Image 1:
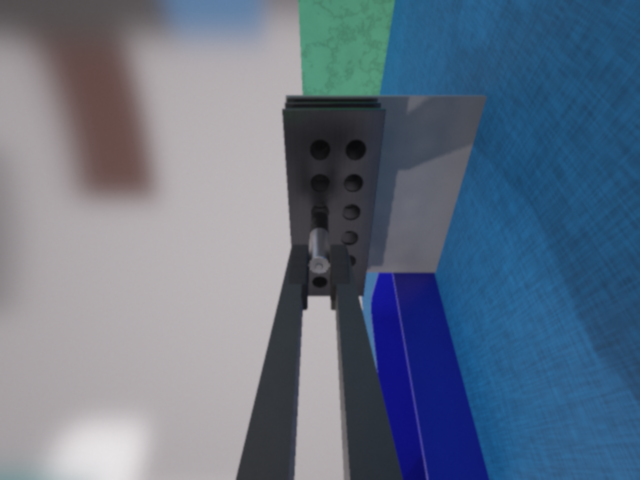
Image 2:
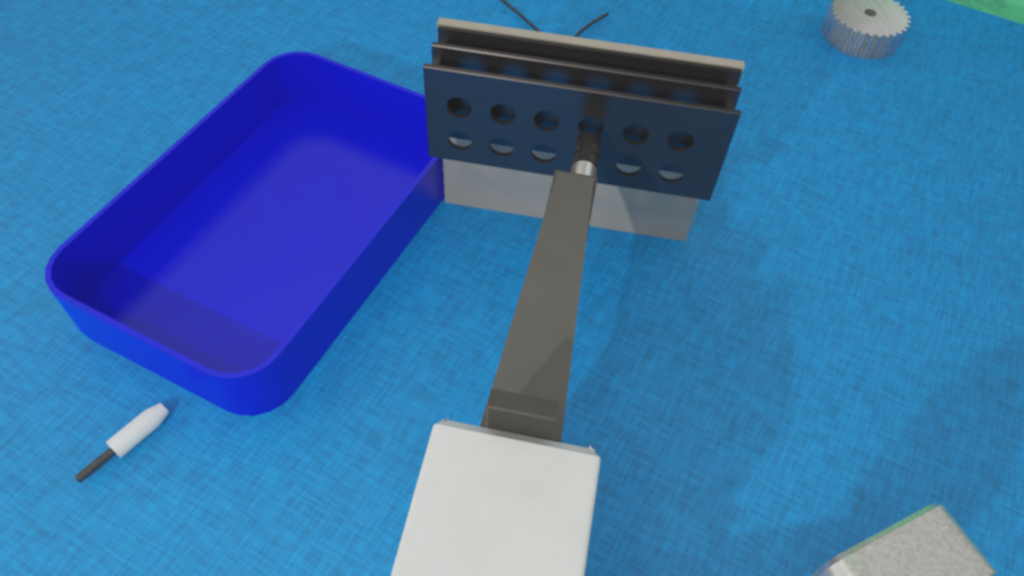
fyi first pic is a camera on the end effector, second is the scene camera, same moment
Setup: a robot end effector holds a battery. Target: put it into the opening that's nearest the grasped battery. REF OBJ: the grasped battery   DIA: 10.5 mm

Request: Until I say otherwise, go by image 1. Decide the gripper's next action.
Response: It's lined up and straight, so guide it straight in.
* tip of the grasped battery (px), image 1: (319, 218)
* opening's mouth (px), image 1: (320, 212)
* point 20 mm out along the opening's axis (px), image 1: (320, 229)
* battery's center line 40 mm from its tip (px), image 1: (319, 260)
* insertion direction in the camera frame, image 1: [0.00, -0.59, 0.81]
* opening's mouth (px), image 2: (590, 127)
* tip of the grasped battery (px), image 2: (589, 140)
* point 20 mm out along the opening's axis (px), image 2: (585, 159)
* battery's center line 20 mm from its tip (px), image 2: (583, 172)
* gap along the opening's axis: 8.0 mm
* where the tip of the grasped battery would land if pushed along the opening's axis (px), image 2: (591, 127)
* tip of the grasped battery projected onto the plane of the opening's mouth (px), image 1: (319, 212)
